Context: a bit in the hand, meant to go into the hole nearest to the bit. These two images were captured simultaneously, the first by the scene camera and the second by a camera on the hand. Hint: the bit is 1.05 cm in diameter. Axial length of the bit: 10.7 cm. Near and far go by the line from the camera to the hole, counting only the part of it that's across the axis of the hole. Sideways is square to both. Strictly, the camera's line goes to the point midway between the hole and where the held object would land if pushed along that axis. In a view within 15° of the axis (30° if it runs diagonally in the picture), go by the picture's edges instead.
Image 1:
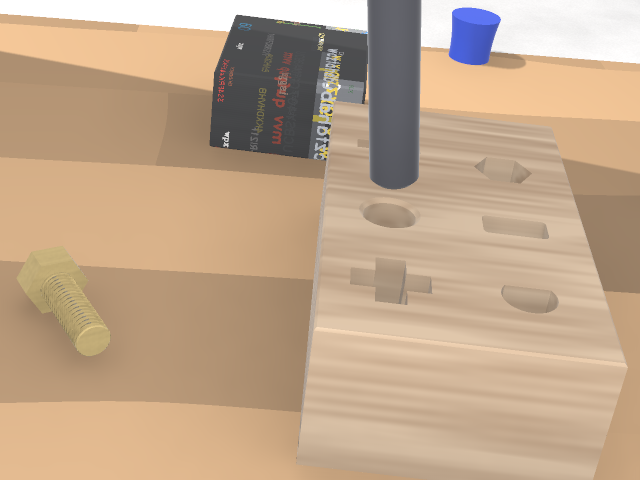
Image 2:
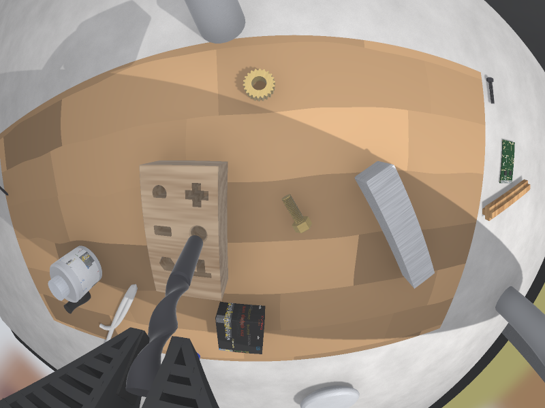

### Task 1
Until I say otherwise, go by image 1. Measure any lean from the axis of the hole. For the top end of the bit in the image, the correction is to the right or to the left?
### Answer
right
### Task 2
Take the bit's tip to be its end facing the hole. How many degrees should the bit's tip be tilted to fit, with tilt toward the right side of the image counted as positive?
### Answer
-8°
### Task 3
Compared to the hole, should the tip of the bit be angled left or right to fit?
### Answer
Left.
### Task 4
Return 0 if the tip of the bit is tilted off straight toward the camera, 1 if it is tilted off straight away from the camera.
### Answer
1
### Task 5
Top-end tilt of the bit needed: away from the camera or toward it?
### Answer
The top end needs tilting 3° away from the camera.
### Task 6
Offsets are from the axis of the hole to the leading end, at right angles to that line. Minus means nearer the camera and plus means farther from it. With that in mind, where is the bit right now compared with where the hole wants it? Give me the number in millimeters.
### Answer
+2.8 mm
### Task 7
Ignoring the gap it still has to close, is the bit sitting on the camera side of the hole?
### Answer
No
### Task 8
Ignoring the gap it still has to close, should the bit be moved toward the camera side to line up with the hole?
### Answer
Yes
